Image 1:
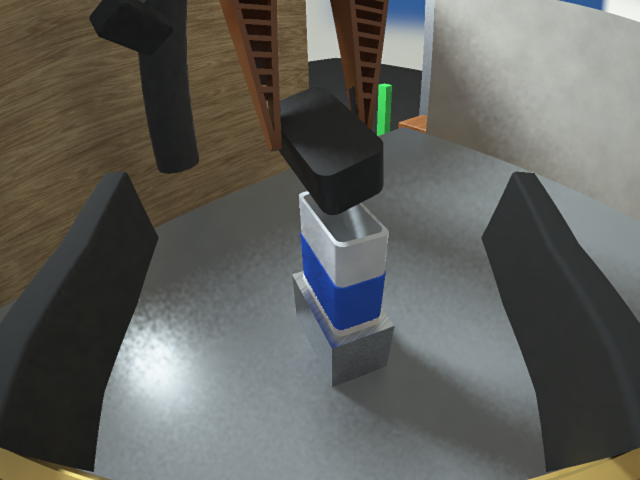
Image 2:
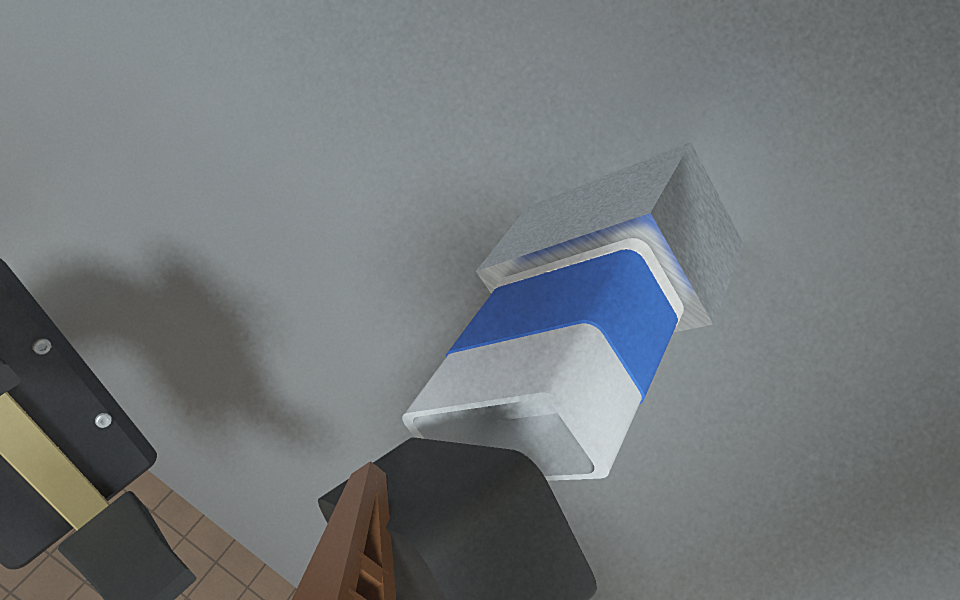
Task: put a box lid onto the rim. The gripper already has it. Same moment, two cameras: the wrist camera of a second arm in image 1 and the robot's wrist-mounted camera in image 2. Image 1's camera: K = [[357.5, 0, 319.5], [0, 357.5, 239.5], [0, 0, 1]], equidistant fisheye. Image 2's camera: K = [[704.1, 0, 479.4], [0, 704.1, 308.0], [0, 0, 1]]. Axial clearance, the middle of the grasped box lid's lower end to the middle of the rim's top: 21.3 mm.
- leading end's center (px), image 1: [327, 165]
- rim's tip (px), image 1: [340, 211]
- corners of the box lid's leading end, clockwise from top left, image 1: [274, 146], [326, 122], [388, 188], [328, 220]
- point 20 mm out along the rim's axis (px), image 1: [340, 176]
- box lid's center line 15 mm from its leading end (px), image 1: [323, 143]
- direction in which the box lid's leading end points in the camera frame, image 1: [0.13, 0.53, 0.84]
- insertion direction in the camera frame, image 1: [0.03, 0.81, 0.59]
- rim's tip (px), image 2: [497, 443]
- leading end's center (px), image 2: [490, 505]
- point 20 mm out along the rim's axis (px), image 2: [459, 506]
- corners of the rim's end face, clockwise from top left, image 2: [396, 414], [554, 390], [615, 477], [453, 484]
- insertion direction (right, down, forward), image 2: [0.45, -0.61, 0.65]
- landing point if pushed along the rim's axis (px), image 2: [529, 435]
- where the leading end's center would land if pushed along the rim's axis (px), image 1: [328, 201]

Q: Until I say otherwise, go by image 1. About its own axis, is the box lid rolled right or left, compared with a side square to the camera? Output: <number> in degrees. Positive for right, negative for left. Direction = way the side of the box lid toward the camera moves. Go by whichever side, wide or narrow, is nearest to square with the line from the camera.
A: 23

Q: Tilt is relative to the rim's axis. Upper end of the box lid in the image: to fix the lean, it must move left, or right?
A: right

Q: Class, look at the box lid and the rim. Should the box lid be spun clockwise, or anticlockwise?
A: clockwise

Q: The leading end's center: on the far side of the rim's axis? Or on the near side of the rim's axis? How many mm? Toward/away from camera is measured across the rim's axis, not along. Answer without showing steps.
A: 10 mm to the far side

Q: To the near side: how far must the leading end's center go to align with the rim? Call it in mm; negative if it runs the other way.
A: 10

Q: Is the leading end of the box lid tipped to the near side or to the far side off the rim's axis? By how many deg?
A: 22° to the far side

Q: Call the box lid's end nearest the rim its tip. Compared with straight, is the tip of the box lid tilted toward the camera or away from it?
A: The tip is tilted 22° away from the camera.

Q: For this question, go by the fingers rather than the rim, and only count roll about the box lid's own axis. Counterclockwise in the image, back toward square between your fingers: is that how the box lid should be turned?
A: No

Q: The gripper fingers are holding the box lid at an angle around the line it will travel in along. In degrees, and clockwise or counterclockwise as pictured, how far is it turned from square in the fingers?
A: 11 degrees, counterclockwise

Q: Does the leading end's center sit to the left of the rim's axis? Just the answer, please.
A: yes

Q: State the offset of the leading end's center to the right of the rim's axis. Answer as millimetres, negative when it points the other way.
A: -6

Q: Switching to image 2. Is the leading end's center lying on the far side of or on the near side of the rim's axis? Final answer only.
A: near side

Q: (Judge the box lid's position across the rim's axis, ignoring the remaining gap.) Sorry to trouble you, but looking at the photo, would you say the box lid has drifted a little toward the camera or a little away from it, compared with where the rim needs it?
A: toward

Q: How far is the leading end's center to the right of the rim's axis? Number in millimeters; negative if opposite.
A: 6
